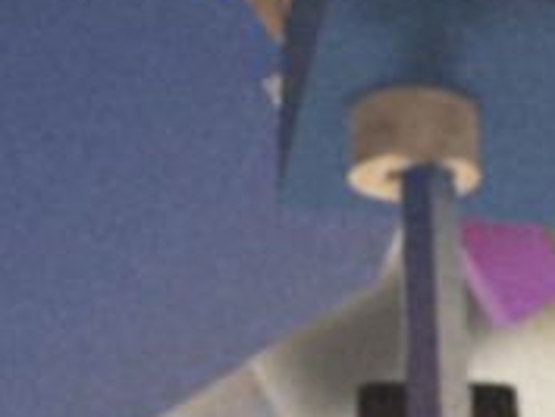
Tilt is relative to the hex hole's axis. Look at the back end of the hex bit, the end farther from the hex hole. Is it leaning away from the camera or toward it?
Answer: Toward it
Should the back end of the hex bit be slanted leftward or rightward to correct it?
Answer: It should be slanted leftward.
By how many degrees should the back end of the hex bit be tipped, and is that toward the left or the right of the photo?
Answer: 2°, toward the left.
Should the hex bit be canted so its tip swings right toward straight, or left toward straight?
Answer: Right
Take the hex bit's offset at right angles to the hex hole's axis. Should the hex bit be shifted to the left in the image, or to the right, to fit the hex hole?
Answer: It should be shifted to the left.
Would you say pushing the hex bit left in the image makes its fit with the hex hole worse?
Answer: No
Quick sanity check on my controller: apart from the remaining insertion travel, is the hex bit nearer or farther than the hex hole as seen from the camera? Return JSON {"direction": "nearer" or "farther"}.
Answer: {"direction": "nearer"}
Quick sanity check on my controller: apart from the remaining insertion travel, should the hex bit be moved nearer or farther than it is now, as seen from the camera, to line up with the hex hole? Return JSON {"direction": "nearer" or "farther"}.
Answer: {"direction": "farther"}
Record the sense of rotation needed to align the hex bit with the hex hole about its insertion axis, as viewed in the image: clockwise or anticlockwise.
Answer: clockwise
